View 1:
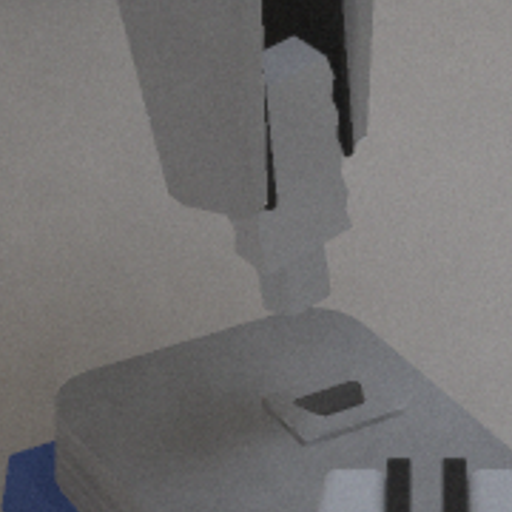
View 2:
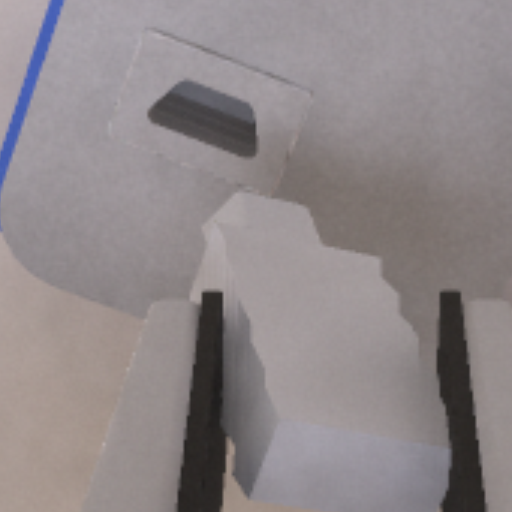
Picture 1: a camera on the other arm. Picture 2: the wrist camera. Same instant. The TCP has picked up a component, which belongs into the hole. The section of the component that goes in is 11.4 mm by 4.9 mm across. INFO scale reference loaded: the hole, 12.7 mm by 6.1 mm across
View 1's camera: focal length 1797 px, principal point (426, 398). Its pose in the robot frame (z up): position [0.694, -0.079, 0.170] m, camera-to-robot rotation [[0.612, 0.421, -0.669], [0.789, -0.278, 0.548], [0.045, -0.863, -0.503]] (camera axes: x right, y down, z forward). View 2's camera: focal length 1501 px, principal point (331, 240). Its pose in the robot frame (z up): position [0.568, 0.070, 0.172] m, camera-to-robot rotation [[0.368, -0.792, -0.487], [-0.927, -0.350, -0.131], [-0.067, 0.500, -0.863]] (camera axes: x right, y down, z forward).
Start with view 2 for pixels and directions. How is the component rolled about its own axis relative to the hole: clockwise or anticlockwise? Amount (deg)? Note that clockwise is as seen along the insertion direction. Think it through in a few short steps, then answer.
Across its tip, its midline runs from (211, 207) to (315, 230)
Matched to the hole, that would run from (212, 205) to (314, 232)
So it's rolled about 3° anticlockwise
So: 3° anticlockwise
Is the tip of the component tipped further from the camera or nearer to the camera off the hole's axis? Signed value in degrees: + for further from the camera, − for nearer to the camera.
-2
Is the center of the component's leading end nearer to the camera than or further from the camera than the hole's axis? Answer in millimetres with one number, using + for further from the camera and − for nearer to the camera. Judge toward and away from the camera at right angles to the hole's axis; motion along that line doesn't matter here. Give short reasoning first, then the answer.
View 2: tip at (264, 219), hole at (209, 116)
View 1: tip at (303, 298), hole at (334, 399)
Let g be the gap along the axis, d the offset away from view 2's camera, and s the offset to the right in view 2
s ≈ 7.8 mm
In view 2 it looks 7.9 mm out along the axis: 0.34 g + 0.94 d - 0.07 s = 7.9
In view 1 it looks 14.5 mm out along the axis: 0.81 g + 0.4 d - 0.43 s = 14.5
Solving: g = 21.4 mm, d = 1.2 mm
So: 1.2
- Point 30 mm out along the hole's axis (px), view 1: (351, 237)
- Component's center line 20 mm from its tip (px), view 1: (286, 192)
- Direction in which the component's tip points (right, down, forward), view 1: [0.07, 0.71, 0.70]
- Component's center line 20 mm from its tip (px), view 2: (303, 326)
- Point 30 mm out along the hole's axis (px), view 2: (176, 225)
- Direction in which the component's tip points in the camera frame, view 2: [-0.20, -0.47, 0.86]
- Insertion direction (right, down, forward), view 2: [0.02, -0.40, 0.92]
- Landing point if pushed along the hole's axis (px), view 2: (276, 143)
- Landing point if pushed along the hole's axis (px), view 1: (292, 413)
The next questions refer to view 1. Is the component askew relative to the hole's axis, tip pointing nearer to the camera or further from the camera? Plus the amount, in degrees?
9° further
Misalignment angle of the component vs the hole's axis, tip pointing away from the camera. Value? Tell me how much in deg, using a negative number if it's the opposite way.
9
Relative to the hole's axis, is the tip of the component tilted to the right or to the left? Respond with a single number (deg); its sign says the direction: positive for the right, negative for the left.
11
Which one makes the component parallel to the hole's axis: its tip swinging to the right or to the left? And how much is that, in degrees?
11° left
